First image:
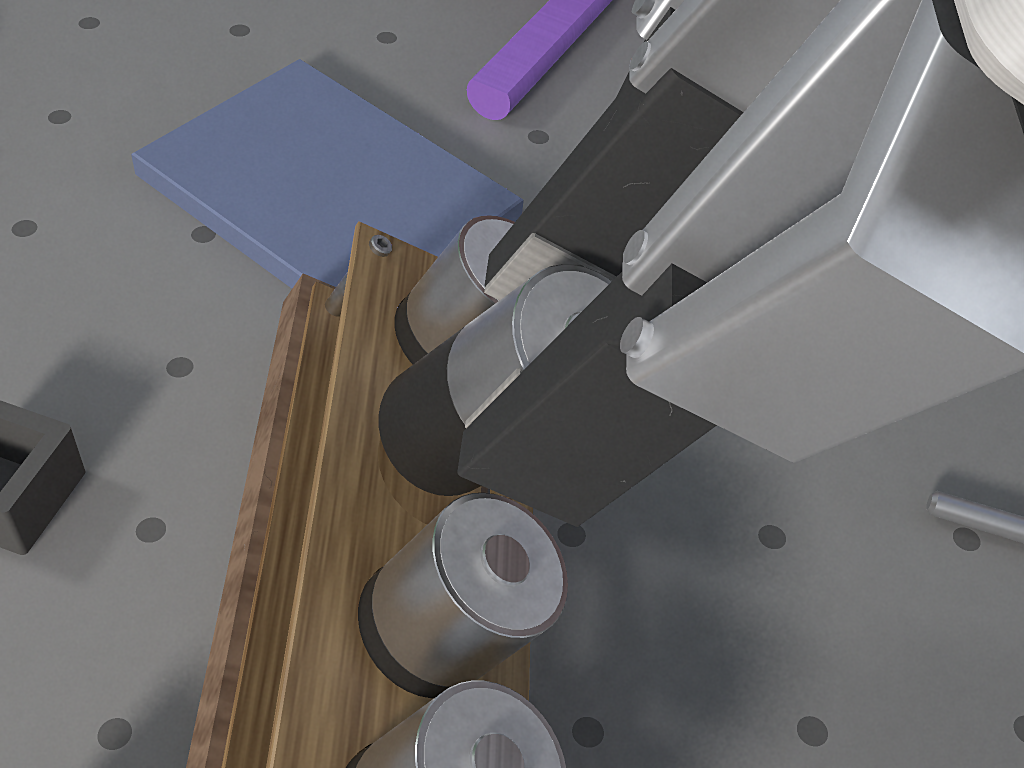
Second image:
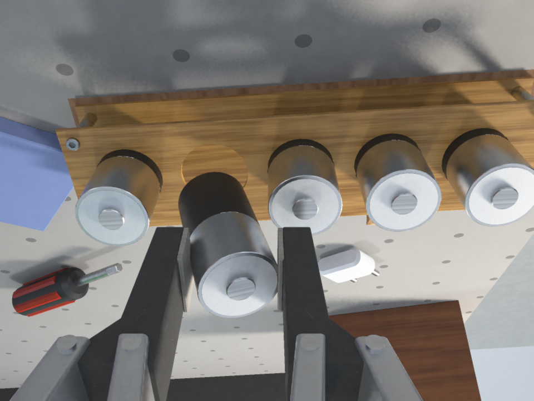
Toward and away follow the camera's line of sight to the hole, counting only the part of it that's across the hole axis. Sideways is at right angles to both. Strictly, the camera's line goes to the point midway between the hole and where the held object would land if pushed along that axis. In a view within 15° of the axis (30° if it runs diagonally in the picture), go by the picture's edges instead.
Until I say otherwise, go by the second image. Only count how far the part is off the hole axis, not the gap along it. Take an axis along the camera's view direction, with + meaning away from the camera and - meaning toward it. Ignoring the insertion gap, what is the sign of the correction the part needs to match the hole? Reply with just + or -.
-

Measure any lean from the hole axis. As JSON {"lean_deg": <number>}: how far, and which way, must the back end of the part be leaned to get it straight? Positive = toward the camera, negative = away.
{"lean_deg": -4}

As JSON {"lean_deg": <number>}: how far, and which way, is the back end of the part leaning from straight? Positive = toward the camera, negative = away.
{"lean_deg": 4}

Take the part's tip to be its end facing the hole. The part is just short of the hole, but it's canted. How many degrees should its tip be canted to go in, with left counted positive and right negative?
-15°

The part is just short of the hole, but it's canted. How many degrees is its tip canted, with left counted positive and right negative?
+15°
